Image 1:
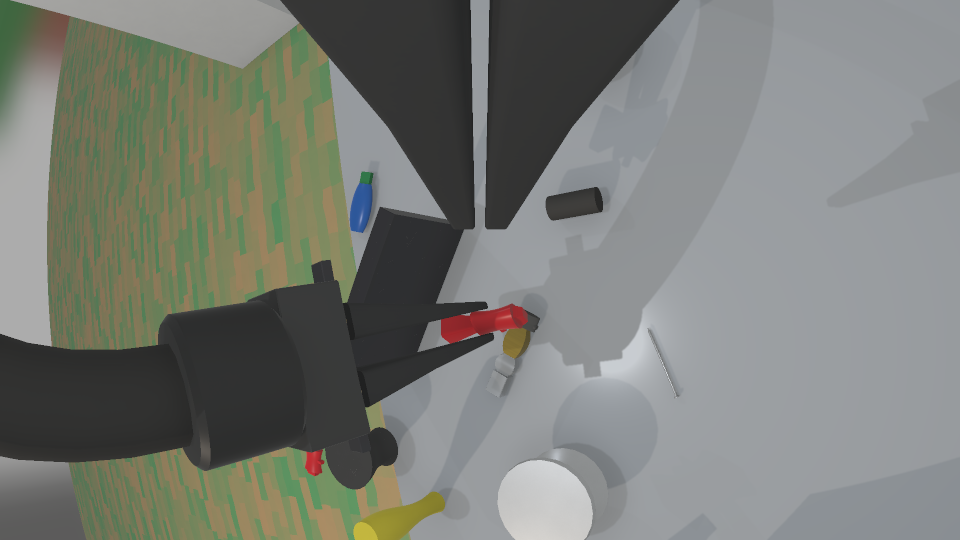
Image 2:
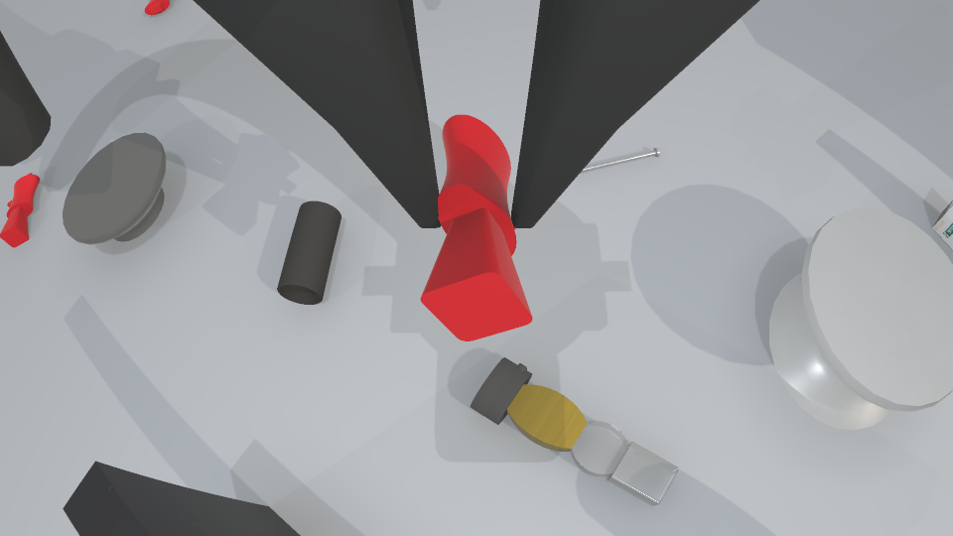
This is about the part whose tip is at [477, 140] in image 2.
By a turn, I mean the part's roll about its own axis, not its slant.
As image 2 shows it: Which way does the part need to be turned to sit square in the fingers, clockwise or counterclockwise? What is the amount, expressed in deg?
clockwise, 27.7 degrees
